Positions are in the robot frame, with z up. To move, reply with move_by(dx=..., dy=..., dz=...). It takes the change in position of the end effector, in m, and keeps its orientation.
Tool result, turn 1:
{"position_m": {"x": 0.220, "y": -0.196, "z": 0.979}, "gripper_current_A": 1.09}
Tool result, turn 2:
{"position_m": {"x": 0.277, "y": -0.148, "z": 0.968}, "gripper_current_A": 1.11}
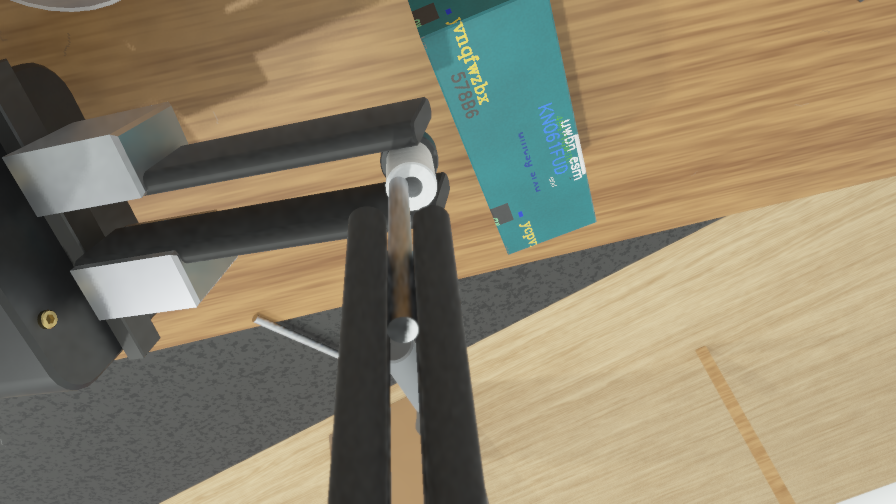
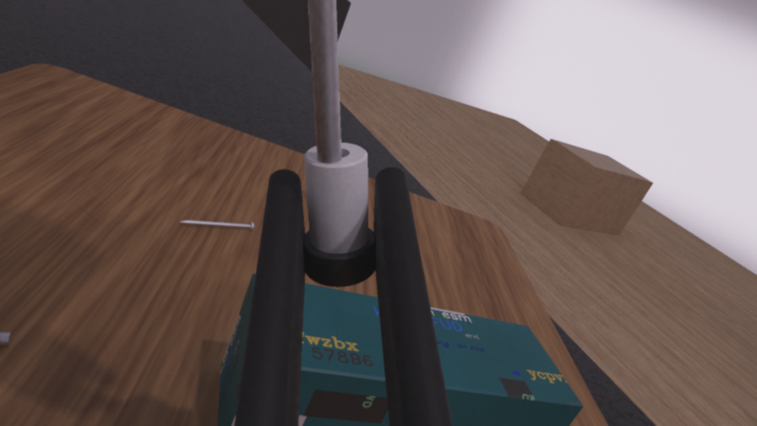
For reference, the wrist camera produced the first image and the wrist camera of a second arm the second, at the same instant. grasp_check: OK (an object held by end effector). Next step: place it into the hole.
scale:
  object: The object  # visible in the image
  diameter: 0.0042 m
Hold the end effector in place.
move_by(dx=0.000, dy=0.000, dz=0.000)

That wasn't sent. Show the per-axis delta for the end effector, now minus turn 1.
{"x": 0.057, "y": 0.048, "z": -0.011}
